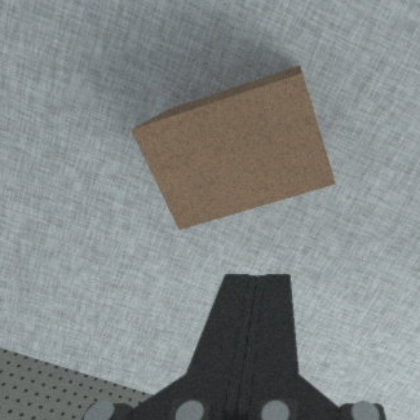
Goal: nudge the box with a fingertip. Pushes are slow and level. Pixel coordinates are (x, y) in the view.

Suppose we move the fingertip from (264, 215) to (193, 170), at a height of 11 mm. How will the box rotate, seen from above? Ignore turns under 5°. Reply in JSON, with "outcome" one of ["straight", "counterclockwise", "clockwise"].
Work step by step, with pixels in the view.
In the view, it goes mostly left.
The center of mass is at (243, 142). Projected to the push's height, it's at (247, 134).
The push's line passes below the center of mass.
Pushing left, below the center of mass, turns it clockwise.
Answer: {"outcome": "clockwise"}
